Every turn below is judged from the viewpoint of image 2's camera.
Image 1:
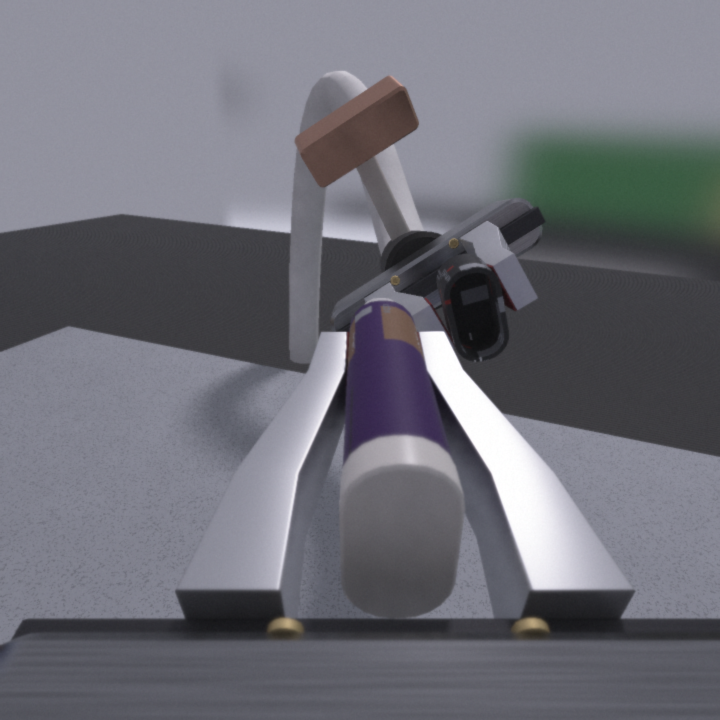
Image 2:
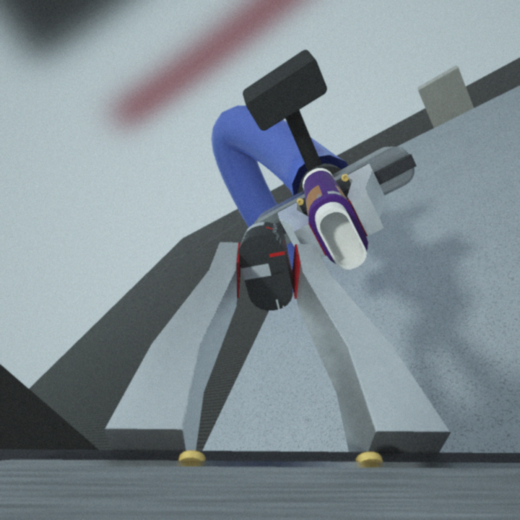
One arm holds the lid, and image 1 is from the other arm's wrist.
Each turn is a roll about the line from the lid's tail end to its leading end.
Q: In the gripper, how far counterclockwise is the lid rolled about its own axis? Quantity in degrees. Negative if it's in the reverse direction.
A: 15
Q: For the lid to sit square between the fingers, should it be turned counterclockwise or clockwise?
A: clockwise
